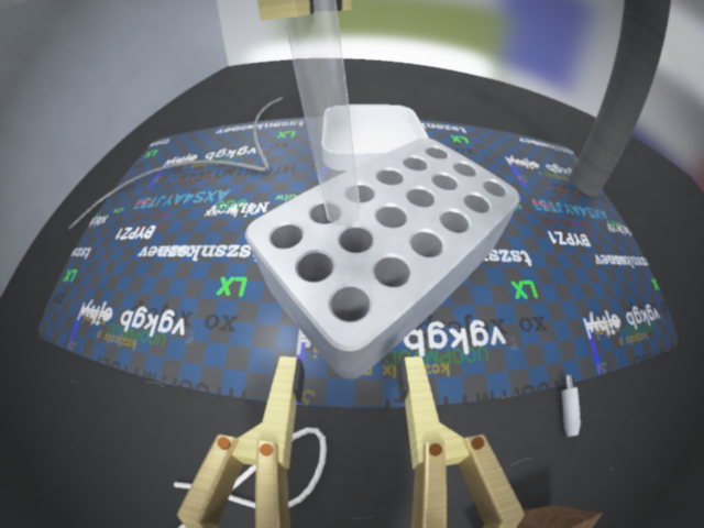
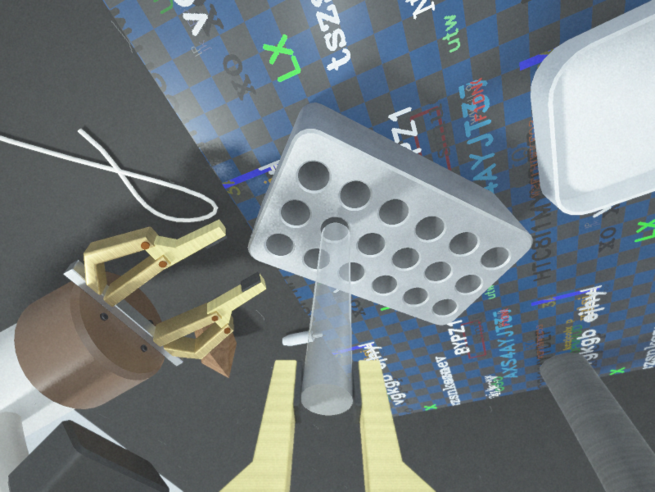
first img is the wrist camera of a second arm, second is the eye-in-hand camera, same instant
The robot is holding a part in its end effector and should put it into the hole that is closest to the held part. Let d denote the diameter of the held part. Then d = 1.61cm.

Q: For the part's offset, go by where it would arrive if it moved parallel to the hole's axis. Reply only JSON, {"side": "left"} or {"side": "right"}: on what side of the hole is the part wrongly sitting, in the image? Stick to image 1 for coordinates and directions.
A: {"side": "left"}

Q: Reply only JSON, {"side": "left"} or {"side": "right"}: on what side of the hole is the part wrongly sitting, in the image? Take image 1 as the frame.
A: {"side": "left"}

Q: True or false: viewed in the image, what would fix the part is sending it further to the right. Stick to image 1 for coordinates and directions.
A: True

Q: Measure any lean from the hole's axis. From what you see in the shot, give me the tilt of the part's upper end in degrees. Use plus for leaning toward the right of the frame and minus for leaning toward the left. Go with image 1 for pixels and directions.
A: -5.1°

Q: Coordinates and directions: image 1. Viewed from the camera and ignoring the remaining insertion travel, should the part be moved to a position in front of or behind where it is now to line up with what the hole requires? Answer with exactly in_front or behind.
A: in_front
